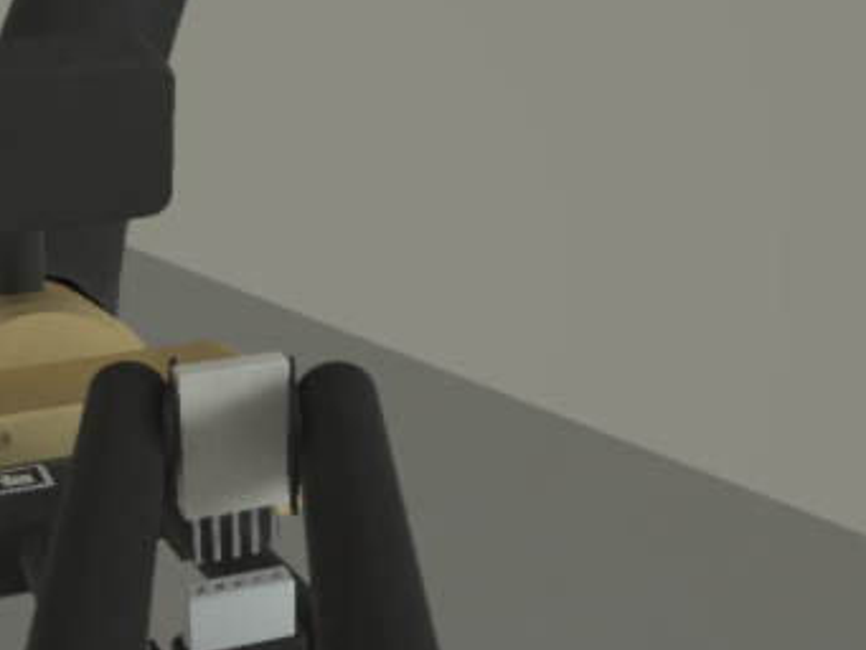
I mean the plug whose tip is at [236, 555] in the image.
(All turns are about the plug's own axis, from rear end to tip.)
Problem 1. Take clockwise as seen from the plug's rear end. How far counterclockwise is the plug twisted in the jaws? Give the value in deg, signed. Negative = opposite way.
+17
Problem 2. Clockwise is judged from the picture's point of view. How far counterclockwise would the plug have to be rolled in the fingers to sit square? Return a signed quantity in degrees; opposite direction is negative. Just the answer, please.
-17
